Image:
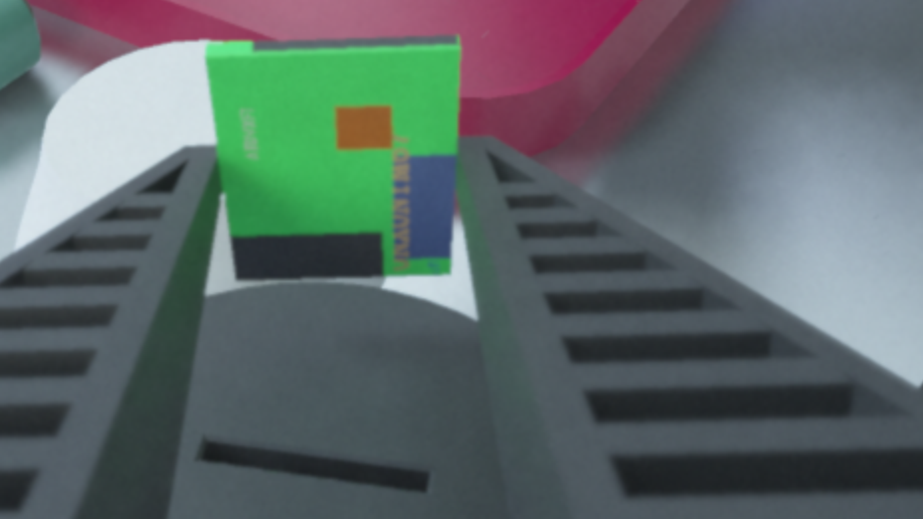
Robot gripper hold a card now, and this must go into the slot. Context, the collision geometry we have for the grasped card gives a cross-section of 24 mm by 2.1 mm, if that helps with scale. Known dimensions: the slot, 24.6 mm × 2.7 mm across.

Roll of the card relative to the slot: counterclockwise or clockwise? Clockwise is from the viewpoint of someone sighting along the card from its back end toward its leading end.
Counterclockwise

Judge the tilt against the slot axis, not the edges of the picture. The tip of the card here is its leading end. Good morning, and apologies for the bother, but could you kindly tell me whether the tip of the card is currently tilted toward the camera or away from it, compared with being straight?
Away

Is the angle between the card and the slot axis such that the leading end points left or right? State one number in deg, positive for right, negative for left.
-1

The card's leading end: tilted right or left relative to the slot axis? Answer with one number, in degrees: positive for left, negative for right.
1

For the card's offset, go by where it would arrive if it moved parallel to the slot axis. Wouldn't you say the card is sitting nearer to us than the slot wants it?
No

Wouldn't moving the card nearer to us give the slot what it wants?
Yes

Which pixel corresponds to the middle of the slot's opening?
(313, 463)

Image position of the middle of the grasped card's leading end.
(343, 272)

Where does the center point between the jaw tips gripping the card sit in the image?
(338, 158)

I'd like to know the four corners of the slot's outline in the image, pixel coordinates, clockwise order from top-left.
(206, 437), (430, 469), (426, 490), (199, 458)

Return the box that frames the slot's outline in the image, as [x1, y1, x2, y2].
[199, 437, 430, 490]

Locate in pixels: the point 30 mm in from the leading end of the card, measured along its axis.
(332, 60)

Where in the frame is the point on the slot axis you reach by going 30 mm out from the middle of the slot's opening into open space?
(290, 260)

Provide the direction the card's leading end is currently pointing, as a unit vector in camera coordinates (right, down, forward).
[0.04, 0.74, 0.67]

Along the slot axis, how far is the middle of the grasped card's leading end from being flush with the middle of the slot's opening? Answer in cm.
1.1 cm

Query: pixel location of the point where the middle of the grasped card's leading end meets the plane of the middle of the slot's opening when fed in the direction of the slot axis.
(348, 336)
